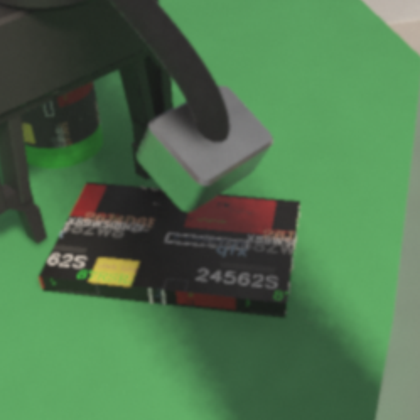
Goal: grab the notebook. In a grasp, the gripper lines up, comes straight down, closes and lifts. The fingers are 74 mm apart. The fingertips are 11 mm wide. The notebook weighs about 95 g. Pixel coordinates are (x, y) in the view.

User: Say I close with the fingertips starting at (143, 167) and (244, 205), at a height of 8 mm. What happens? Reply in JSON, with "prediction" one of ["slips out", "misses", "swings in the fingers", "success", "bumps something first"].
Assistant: {"prediction": "bumps something first"}
